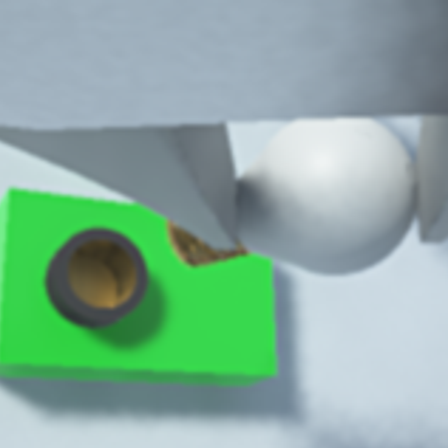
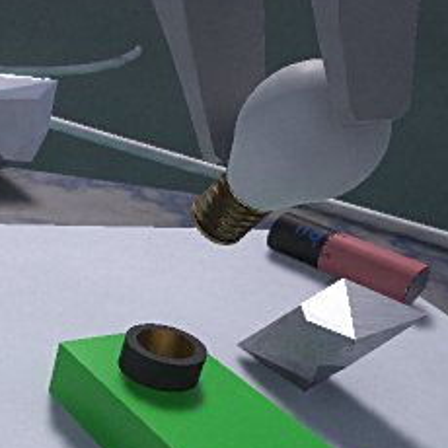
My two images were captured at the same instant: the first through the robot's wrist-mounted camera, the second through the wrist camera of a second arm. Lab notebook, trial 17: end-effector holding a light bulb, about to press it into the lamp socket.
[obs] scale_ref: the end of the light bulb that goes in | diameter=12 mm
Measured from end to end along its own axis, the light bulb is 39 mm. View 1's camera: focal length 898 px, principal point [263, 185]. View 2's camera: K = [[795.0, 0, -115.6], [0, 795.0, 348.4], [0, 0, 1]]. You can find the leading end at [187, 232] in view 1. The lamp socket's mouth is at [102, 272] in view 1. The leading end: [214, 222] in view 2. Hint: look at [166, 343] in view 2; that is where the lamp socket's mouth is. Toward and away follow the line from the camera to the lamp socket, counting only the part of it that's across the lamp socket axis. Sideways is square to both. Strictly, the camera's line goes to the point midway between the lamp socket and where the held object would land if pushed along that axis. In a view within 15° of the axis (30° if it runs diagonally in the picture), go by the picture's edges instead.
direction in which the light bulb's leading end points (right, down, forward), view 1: [-0.85, 0.24, 0.47]

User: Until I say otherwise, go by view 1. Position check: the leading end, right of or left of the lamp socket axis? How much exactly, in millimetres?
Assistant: 4.3 mm right

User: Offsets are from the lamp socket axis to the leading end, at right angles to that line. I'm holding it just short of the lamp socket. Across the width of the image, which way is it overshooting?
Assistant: To the right.
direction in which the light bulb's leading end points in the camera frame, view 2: [-0.28, 0.46, 0.84]

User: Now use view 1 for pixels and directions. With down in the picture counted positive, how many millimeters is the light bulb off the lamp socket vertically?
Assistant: 1.2 mm

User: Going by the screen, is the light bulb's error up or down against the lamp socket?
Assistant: The error is down on the screen.
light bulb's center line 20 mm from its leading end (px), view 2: [283, 157]
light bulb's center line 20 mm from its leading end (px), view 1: [295, 203]
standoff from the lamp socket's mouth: 31.4 mm
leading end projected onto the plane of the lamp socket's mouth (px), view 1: [124, 281]
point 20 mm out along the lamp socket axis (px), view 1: [138, 242]
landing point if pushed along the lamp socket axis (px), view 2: [173, 353]
